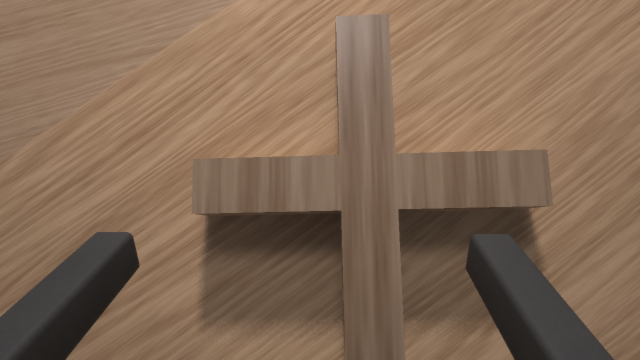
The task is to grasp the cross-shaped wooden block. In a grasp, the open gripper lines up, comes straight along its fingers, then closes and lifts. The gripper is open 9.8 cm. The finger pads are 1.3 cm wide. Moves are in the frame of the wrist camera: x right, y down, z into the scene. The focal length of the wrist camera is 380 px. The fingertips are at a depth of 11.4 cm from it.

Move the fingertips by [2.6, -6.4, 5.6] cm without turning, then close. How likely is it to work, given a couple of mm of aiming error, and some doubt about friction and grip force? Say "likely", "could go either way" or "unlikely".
could go either way

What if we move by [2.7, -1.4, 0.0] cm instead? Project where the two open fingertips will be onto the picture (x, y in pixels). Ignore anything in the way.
[227, 200] and [557, 201]

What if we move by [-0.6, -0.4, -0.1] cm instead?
[117, 234] and [444, 236]

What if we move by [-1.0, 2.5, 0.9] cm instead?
[123, 319] and [425, 323]

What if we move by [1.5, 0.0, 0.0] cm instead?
[189, 248] and [517, 250]

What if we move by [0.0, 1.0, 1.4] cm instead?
[158, 269] and [450, 272]

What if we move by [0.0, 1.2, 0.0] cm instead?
[139, 286] and [466, 289]
